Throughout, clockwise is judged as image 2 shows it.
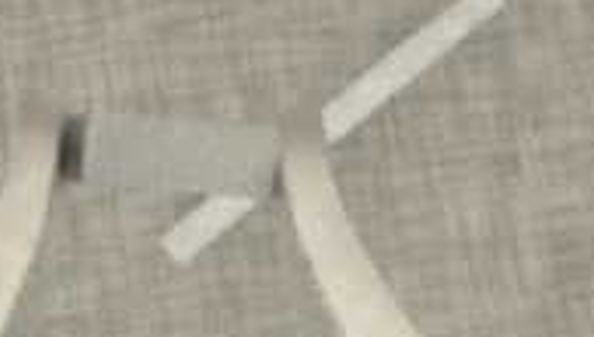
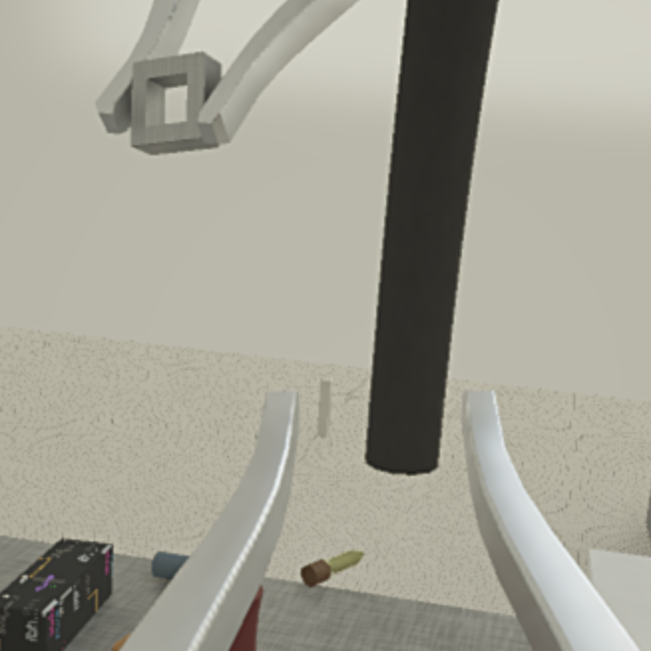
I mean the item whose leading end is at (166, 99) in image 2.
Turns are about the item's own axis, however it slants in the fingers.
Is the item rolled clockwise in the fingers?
No
